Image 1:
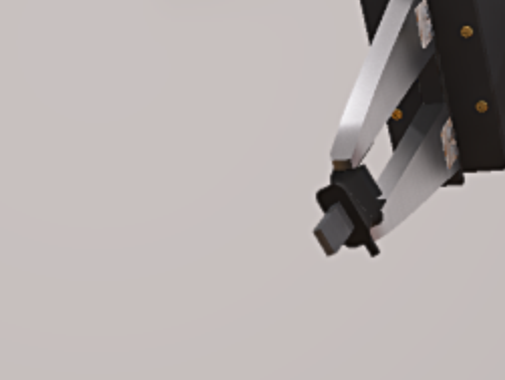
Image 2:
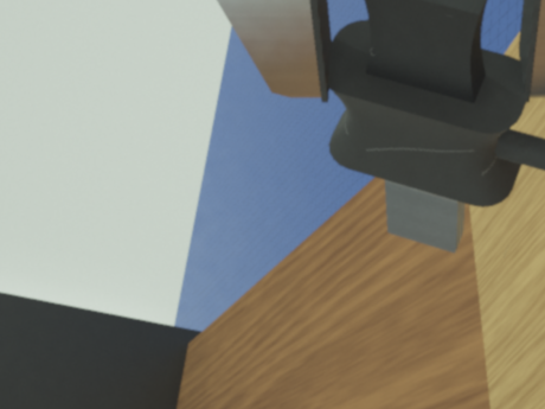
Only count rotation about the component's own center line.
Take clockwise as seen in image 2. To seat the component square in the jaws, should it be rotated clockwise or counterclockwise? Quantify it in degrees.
19 degrees counterclockwise
